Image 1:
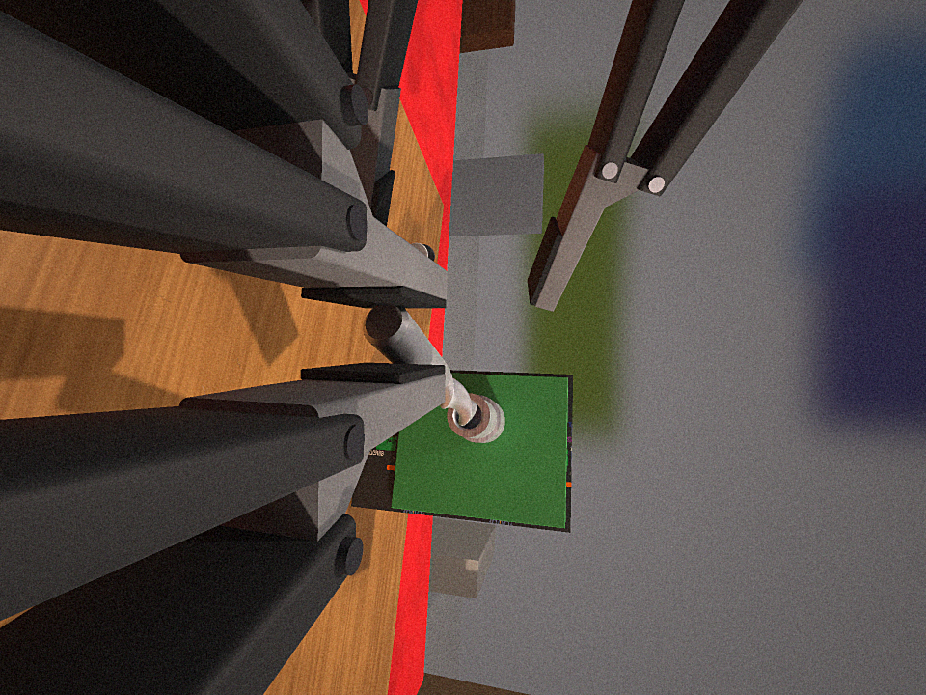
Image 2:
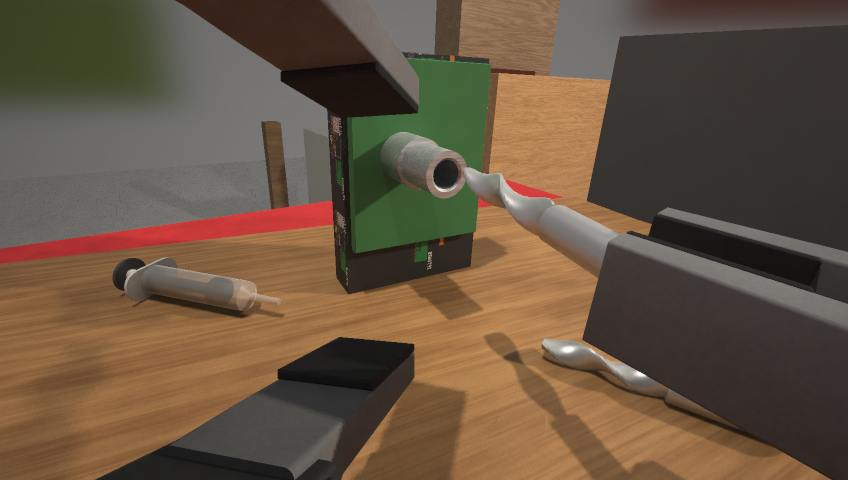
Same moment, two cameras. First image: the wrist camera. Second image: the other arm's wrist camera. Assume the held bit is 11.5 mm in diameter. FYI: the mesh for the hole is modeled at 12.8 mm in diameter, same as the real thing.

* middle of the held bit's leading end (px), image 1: x=467, y=414
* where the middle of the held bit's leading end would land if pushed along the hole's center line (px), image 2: x=449, y=167
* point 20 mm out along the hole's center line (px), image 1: x=458, y=411

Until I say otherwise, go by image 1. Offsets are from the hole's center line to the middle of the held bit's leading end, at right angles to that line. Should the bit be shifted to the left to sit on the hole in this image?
Yes
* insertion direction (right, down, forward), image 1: [0.21, 0.23, 0.95]
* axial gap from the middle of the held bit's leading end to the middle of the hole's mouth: 18 mm
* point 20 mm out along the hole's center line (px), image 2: x=474, y=186
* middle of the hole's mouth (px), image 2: x=447, y=175
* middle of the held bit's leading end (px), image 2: x=473, y=176
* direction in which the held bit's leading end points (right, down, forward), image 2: [-0.36, -0.40, 0.85]
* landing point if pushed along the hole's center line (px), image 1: x=475, y=417

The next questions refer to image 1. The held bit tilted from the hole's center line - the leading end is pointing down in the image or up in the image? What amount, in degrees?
9 degrees down

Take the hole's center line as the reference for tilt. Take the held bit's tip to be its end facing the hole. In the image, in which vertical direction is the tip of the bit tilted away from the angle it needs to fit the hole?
Down
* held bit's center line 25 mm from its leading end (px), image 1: x=453, y=398
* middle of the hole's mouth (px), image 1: x=468, y=415
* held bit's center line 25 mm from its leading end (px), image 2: x=506, y=195
